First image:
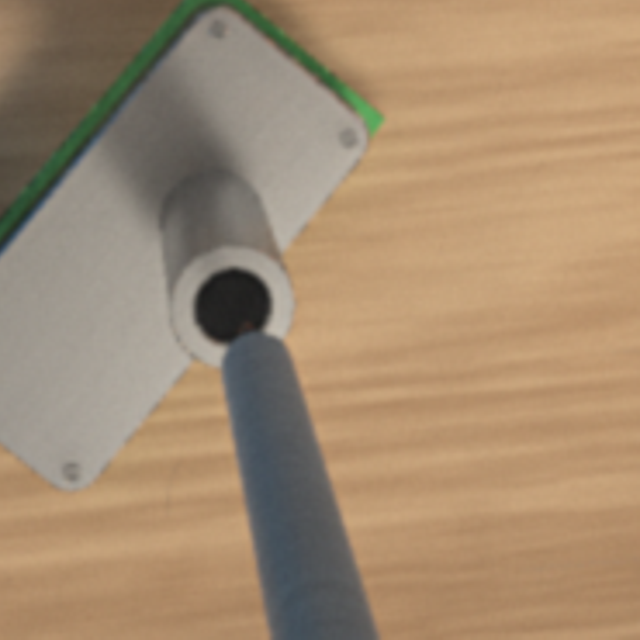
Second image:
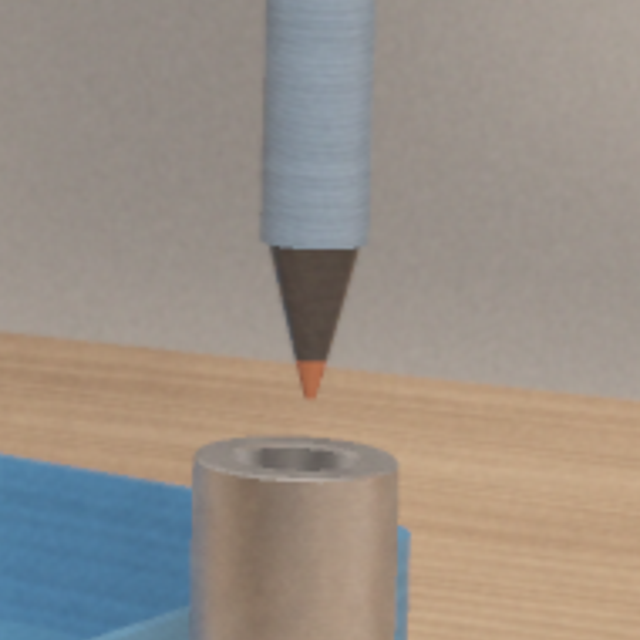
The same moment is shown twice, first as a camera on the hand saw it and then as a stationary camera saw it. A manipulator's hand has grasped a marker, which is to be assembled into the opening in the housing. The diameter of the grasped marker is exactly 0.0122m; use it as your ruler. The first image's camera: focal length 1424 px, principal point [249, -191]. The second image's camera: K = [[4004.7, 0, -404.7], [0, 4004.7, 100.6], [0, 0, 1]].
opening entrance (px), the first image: [232, 307]
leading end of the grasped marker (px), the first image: [246, 326]
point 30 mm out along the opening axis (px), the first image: [248, 376]
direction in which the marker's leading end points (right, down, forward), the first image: [-0.10, -0.02, 1.00]
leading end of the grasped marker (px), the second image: [310, 398]
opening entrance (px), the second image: [296, 456]
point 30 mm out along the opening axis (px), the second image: [303, 196]
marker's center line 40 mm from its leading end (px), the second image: [319, 48]
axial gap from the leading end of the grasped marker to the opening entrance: 7.1 mm
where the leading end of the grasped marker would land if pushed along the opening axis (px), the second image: [308, 459]
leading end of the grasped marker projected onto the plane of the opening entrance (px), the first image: [242, 311]
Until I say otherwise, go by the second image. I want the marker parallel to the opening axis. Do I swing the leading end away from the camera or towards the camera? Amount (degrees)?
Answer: 0 deg
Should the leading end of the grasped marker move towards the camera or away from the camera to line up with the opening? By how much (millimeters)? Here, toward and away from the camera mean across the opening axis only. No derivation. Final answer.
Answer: away, 1.5 mm
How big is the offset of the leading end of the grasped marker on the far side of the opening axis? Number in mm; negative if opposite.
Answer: -1.5
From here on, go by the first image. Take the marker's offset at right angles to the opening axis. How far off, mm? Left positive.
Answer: -1.7 mm
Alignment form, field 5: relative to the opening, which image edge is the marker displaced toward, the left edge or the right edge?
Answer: Right edge
